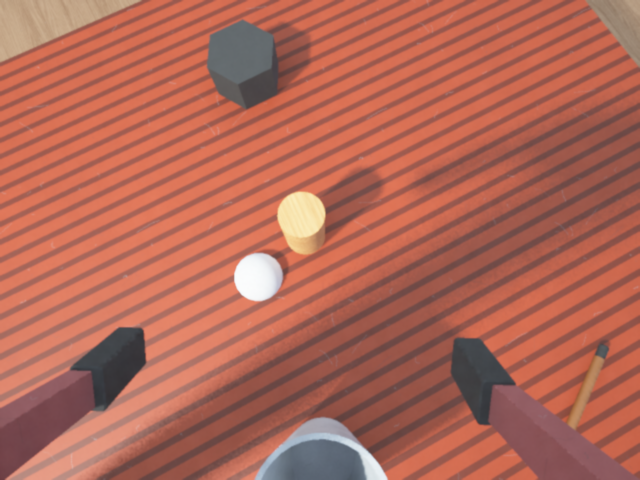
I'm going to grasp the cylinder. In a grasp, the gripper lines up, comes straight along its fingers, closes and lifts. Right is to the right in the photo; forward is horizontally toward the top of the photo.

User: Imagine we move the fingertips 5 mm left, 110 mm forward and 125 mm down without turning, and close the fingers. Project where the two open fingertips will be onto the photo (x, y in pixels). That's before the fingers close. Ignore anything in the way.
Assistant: [228, 181] and [380, 185]

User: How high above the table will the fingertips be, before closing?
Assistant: 58 mm

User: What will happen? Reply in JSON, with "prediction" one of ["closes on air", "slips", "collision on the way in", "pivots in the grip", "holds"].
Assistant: {"prediction": "slips"}
